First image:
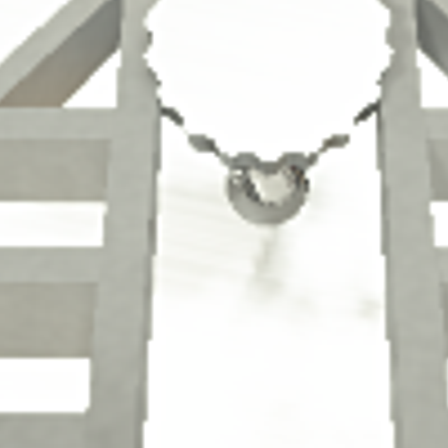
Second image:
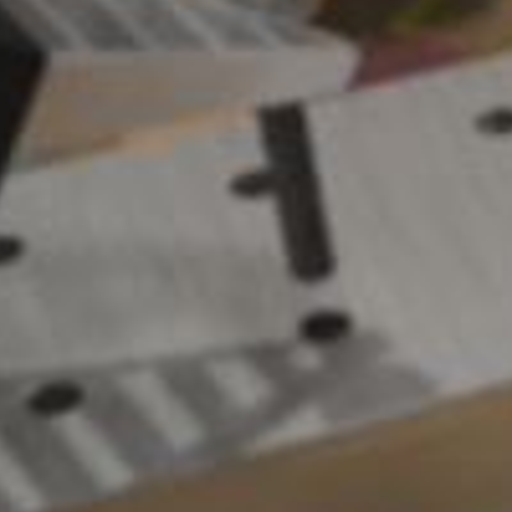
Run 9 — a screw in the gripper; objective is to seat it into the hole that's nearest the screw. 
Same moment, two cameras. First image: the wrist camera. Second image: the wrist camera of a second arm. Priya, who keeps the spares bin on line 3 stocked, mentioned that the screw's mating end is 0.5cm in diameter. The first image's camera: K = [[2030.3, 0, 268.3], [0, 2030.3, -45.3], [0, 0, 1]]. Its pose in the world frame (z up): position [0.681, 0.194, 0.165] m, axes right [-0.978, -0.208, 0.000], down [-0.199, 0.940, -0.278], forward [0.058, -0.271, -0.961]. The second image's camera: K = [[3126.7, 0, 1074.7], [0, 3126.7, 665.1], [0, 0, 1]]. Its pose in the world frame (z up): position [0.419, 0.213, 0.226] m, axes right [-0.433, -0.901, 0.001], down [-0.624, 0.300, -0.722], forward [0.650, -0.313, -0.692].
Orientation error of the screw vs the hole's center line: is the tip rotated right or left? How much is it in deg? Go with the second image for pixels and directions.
0°

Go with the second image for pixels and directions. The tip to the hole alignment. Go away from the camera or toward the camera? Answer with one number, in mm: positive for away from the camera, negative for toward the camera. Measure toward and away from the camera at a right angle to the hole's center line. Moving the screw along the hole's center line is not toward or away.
0.1

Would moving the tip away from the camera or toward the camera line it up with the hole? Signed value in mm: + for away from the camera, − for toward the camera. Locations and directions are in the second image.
0.1
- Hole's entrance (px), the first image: [267, 185]
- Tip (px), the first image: [267, 168]
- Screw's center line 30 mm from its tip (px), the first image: [268, 65]
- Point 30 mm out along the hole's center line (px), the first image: [266, 93]
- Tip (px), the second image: [313, 271]
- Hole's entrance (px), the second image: [325, 325]
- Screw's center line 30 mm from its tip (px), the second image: [261, 18]
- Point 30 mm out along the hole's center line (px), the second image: [274, 80]
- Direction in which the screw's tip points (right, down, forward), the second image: [0.00, 0.72, 0.69]
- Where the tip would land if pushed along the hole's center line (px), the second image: [325, 326]
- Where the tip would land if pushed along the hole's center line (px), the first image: [267, 186]
